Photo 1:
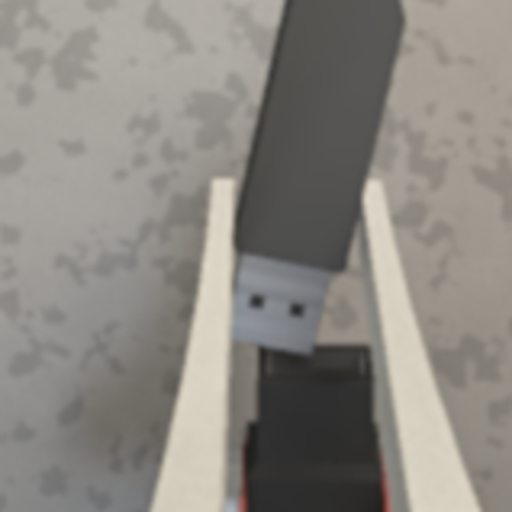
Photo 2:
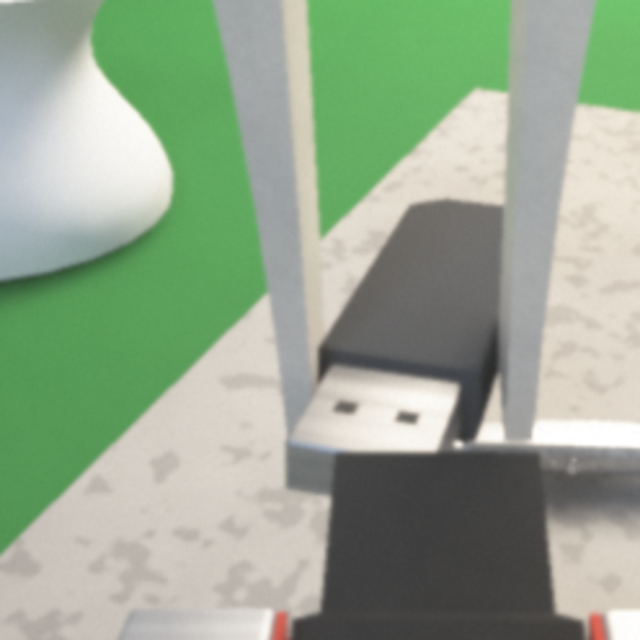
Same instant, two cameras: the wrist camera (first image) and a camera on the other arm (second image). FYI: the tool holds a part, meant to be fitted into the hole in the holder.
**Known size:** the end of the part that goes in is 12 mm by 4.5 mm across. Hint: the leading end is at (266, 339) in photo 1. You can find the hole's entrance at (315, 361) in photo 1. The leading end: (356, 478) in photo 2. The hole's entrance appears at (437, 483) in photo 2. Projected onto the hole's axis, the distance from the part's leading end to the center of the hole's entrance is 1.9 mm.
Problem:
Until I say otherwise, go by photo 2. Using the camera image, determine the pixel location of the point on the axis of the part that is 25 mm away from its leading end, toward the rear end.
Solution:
(428, 325)
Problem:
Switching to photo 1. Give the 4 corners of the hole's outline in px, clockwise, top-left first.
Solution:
(266, 348), (362, 349), (364, 375), (266, 374)
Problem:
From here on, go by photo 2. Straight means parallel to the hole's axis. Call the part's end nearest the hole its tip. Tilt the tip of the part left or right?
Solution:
Right
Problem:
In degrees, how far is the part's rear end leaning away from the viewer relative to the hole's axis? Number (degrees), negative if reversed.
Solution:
+14
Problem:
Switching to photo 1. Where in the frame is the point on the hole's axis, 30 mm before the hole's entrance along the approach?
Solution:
(318, 161)
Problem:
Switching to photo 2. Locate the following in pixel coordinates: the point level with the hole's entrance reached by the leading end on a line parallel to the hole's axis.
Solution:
(354, 499)
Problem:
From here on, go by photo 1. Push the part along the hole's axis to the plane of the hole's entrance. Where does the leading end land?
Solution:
(266, 351)
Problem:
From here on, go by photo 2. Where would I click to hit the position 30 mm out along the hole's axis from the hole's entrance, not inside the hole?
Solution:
(436, 231)
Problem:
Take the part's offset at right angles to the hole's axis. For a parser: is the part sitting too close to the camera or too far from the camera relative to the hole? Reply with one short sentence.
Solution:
It is too far from the camera.
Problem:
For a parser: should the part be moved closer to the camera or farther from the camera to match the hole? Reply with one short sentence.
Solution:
It should be moved closer to the camera.
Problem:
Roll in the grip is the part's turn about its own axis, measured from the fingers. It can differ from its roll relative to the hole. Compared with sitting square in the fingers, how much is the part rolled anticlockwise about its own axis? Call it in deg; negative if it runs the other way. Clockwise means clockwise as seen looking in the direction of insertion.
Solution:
+2
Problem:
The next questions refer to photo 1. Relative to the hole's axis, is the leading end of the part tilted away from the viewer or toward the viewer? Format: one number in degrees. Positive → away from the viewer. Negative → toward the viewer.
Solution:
-15
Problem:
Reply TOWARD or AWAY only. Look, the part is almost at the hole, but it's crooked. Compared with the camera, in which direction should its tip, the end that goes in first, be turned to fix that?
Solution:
AWAY
